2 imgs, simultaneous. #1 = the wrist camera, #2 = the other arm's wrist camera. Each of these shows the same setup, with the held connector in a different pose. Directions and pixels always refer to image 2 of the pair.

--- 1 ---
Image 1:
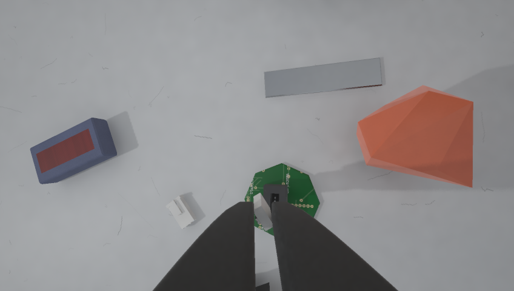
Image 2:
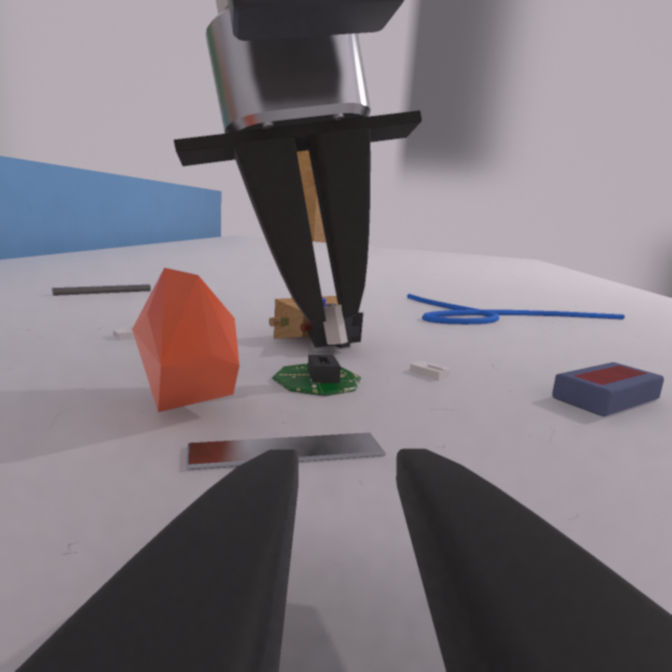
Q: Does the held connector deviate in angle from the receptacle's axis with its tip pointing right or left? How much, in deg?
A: 14° right

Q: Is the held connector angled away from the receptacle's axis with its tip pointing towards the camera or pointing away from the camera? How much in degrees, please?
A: 9° towards

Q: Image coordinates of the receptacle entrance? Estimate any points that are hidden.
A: (324, 360)

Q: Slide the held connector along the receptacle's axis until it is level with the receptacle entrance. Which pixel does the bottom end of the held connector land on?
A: (336, 361)

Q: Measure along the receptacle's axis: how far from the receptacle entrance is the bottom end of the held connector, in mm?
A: 10.0 mm

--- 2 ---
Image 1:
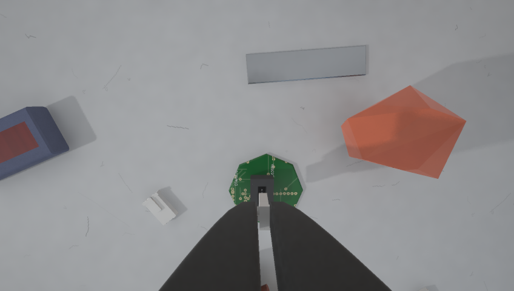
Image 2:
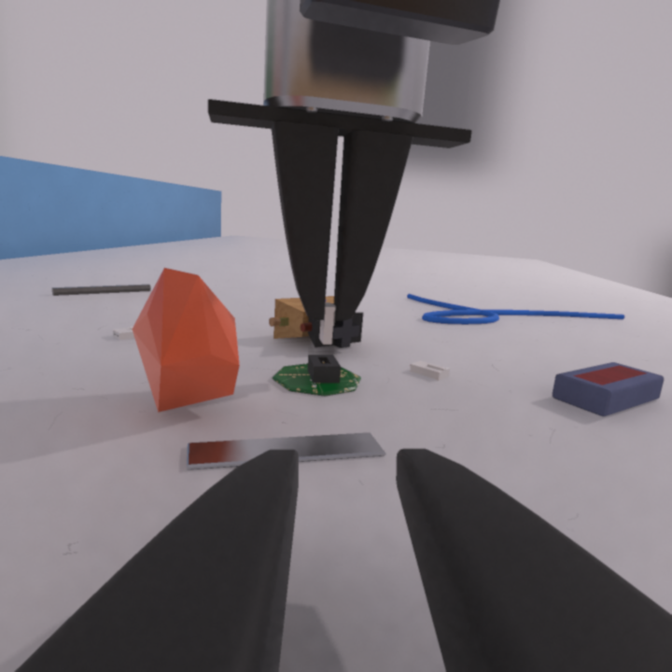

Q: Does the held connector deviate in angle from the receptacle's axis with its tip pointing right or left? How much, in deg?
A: 0°

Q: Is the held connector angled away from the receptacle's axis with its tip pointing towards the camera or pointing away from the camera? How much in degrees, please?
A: 0°

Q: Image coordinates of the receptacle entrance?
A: (324, 360)

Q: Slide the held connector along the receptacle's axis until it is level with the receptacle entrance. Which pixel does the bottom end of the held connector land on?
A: (324, 360)

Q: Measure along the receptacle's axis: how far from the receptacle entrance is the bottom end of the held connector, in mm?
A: 10.3 mm
